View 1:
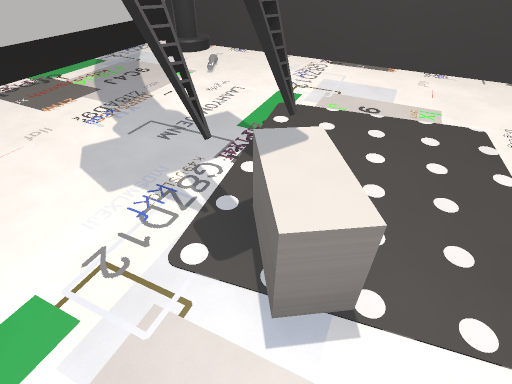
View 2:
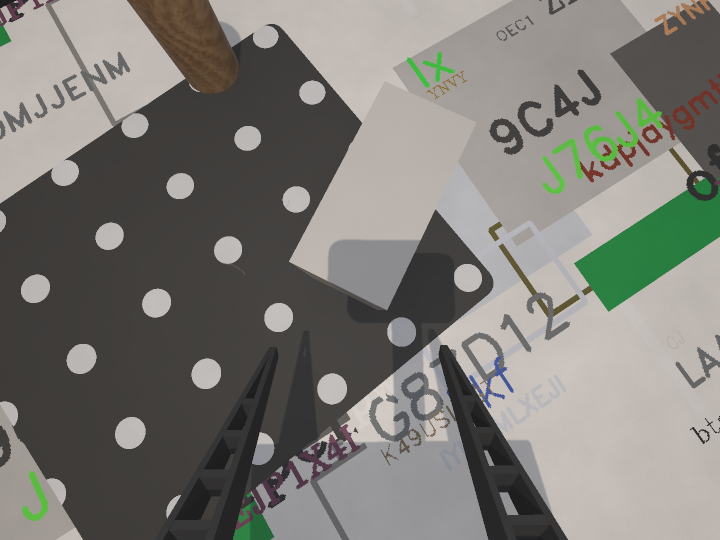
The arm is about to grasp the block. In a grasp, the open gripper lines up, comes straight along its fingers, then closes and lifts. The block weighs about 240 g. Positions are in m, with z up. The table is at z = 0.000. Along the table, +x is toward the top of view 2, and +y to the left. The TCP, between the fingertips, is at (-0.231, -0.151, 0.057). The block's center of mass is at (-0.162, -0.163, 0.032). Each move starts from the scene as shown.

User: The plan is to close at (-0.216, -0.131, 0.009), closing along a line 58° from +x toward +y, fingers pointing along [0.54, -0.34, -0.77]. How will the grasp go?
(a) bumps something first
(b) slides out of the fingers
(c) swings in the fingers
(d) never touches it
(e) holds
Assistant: d

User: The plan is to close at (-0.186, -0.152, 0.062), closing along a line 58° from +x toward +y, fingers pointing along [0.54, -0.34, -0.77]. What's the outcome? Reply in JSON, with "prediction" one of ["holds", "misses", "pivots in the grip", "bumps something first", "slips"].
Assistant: {"prediction": "holds"}

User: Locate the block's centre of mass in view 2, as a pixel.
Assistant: (380, 213)
